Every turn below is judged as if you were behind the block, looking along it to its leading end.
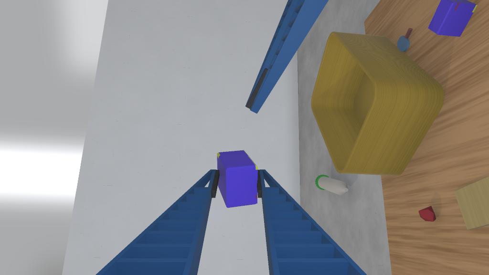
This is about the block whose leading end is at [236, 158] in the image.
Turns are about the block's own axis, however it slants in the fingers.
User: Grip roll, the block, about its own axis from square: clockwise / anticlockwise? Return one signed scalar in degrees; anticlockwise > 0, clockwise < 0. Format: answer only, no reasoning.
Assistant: -15
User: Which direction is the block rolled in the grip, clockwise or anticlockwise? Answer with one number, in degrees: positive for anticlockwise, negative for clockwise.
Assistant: -15
